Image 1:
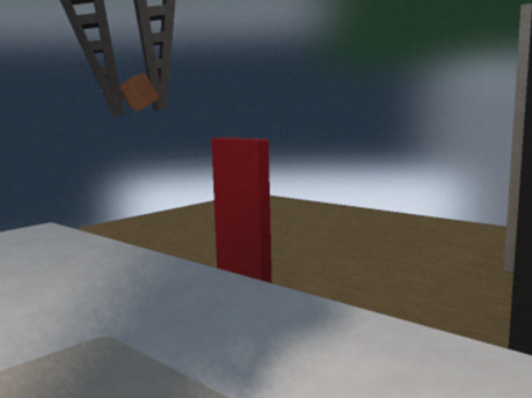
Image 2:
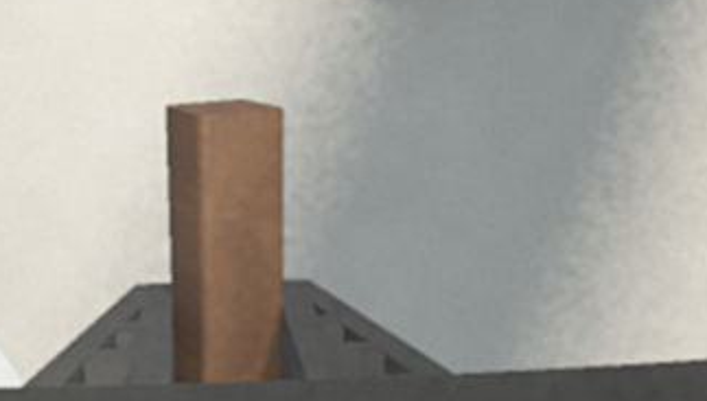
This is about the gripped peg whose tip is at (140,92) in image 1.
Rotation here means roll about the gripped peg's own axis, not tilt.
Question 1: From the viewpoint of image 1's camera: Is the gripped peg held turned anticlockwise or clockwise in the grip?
Anticlockwise
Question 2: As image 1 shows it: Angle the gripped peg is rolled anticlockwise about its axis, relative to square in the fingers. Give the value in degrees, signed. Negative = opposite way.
23.2
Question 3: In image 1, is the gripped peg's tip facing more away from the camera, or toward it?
Toward
